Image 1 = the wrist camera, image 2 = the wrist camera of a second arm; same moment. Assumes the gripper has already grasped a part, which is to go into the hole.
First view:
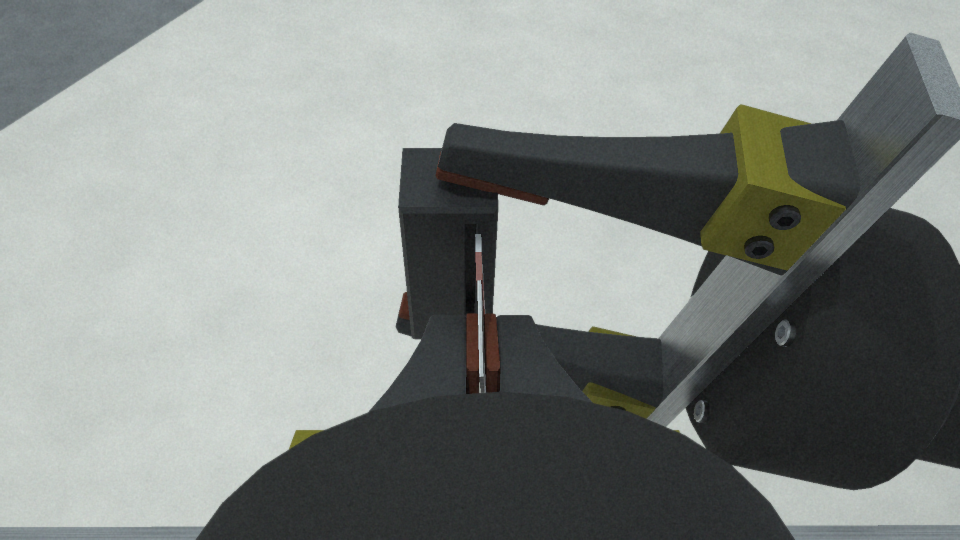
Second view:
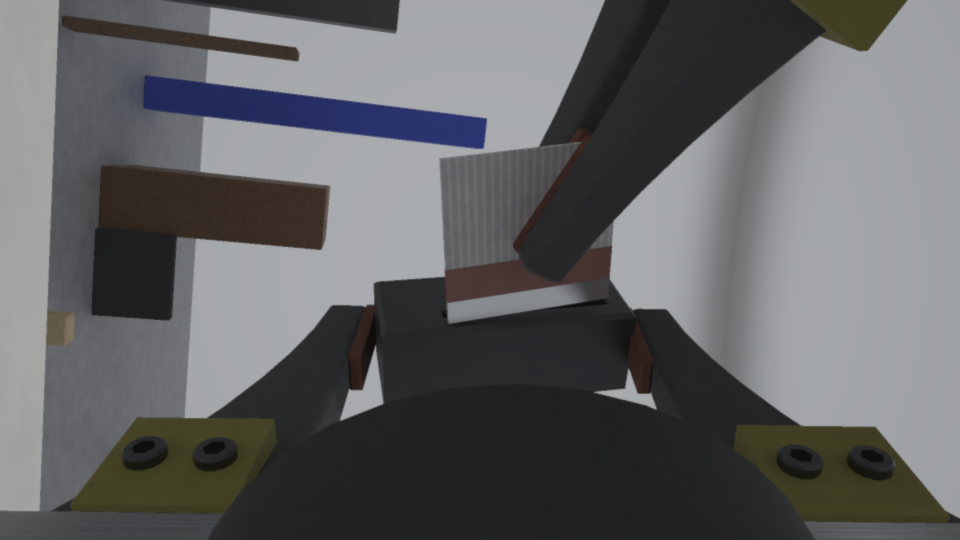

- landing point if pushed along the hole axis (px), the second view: (528,313)

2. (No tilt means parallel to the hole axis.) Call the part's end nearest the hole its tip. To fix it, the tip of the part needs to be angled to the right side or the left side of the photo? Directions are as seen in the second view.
It needs to be angled to the left side.

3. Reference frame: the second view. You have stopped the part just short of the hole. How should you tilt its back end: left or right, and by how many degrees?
Right, 2.9°

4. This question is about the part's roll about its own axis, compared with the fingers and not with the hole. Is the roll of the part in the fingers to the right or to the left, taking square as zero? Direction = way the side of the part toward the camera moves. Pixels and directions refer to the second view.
right

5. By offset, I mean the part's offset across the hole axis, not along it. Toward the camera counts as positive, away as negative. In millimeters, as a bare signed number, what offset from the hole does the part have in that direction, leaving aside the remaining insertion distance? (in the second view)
1.9
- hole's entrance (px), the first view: (470,273)
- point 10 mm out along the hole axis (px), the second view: (530,255)
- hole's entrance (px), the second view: (526,307)
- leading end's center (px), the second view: (529,308)
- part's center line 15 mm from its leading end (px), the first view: (482,344)

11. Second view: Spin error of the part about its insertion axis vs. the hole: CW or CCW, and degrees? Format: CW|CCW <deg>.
CCW 3.0
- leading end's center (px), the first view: (480,277)

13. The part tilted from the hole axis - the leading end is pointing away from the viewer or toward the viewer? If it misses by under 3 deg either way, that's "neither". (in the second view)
neither
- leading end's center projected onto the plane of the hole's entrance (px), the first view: (480,273)
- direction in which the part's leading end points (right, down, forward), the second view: [0.02, 0.86, 0.51]
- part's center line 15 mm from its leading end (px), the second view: (530,229)

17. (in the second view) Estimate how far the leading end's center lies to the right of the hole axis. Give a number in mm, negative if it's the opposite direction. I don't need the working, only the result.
0.5

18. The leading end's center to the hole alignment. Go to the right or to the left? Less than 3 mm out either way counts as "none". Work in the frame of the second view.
none
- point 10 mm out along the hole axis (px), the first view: (470,315)
